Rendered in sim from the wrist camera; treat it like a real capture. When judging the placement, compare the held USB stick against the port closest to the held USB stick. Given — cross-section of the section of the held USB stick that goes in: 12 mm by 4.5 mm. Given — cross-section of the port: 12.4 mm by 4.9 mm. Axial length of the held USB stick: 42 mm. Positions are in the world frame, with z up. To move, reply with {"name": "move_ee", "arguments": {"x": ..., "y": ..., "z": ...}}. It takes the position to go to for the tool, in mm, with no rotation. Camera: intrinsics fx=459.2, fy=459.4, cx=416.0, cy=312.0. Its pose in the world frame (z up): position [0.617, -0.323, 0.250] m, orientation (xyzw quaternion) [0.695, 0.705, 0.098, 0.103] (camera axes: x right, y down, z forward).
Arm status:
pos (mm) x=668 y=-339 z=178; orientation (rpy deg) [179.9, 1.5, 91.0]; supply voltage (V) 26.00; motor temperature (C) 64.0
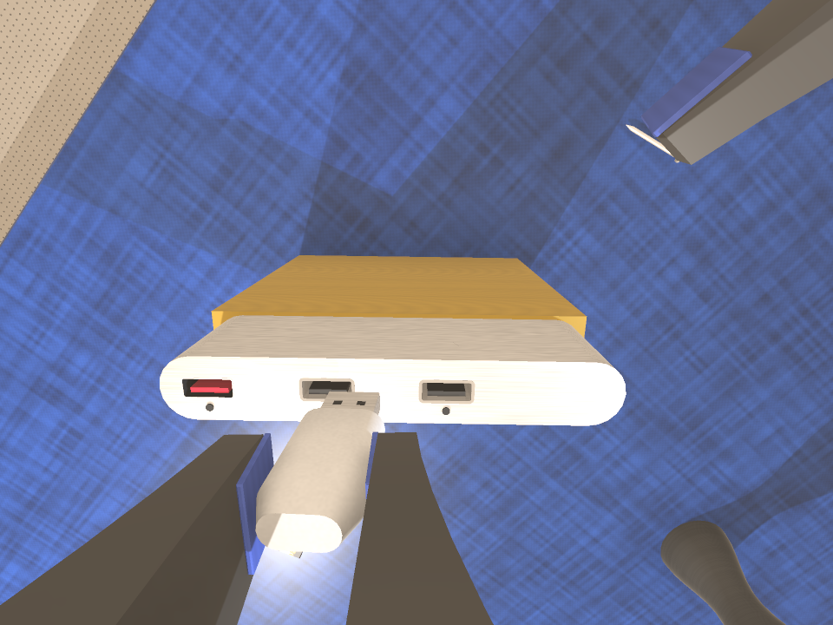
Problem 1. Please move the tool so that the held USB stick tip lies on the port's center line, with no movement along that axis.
{"name": "move_ee", "arguments": {"x": 669, "y": -347, "z": 178}}
